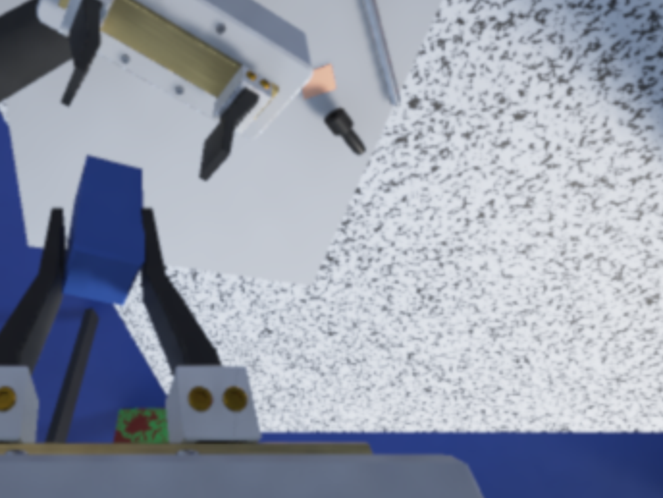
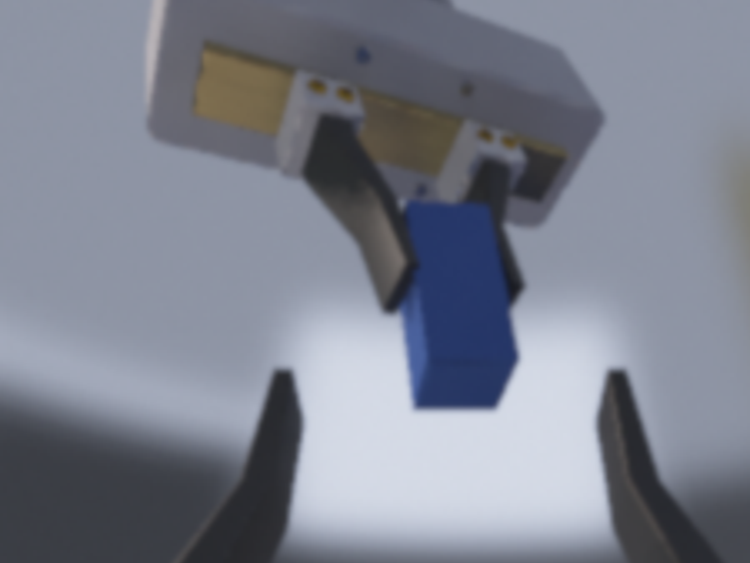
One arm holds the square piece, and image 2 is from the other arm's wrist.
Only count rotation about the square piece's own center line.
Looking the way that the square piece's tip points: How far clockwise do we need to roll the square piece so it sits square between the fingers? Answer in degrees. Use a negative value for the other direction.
-15
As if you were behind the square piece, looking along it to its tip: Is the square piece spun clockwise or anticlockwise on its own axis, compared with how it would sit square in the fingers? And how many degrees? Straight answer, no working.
15° clockwise
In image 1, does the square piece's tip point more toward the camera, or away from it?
away
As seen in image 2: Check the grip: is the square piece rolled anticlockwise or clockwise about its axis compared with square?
anticlockwise
